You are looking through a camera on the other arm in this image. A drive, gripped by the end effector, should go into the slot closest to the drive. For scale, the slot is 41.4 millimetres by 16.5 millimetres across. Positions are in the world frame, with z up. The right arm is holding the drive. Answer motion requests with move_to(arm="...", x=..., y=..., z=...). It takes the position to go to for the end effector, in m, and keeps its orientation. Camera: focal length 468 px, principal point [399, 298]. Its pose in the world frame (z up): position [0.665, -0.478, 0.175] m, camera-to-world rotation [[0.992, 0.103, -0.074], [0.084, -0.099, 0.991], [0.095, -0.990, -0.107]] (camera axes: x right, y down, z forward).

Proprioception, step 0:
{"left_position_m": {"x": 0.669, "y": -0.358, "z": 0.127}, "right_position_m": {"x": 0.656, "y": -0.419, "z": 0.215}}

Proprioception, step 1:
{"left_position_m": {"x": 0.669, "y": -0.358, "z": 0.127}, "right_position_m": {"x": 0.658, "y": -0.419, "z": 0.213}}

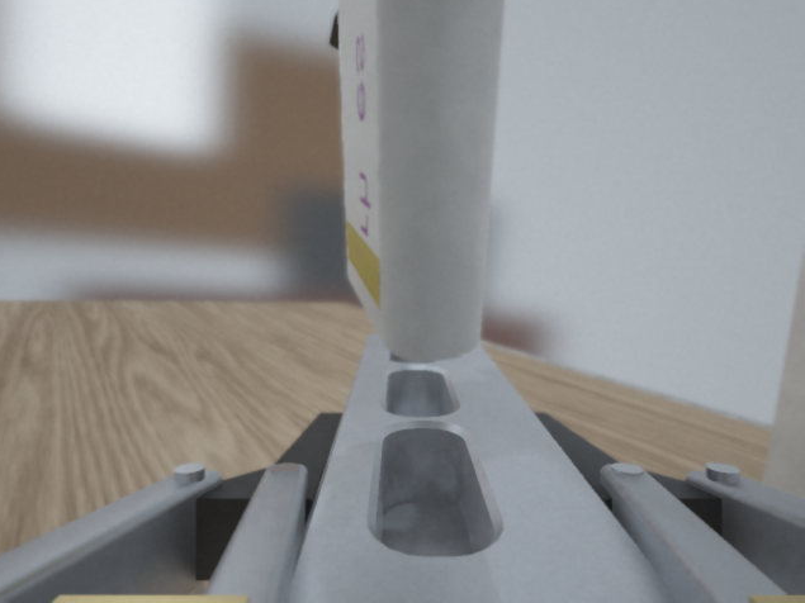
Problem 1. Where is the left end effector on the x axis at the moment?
0.669
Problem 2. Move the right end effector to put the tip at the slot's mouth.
move_to(arm="right", x=0.665, y=-0.416, z=0.185)
